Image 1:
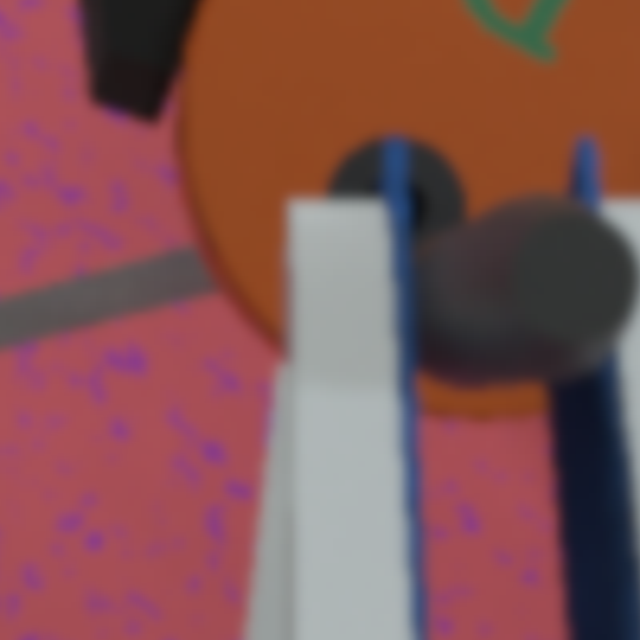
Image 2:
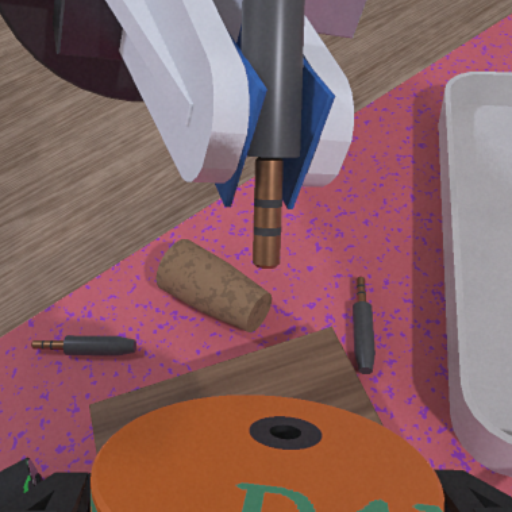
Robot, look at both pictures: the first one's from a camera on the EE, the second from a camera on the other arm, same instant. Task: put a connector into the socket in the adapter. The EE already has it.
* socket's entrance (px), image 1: (395,206)
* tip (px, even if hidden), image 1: (429,321)
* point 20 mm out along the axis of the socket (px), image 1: (435,187)
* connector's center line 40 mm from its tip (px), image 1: (570,279)
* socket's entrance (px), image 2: (285,432)
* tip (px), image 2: (266,266)
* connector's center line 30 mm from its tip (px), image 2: (272,23)
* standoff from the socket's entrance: 18 mm
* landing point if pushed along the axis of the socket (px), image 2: (262,408)
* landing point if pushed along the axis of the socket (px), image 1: (393,324)
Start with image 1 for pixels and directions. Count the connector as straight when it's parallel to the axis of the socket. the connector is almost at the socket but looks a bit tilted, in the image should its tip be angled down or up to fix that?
its tip should be angled up.
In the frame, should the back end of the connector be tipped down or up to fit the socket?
down
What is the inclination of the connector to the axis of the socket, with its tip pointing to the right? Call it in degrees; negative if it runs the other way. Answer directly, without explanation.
-1
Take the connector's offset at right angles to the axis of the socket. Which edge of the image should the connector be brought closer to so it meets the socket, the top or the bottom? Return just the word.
top
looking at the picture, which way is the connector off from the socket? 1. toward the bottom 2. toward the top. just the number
1
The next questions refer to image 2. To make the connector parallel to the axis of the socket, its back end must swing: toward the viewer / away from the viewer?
away
